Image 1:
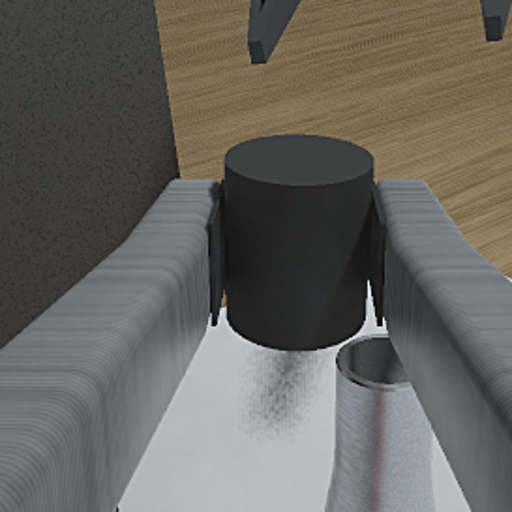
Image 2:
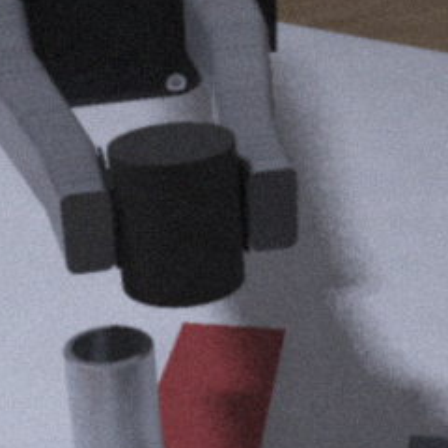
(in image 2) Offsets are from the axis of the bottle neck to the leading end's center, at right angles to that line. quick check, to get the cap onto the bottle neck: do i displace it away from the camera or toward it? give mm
toward the camera, 3 mm

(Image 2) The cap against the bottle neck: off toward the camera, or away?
away

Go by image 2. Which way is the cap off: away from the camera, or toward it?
away

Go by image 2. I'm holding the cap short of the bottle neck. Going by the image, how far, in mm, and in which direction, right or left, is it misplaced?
14 mm, right

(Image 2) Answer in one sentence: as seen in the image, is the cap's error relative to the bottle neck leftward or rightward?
Its error is rightward.
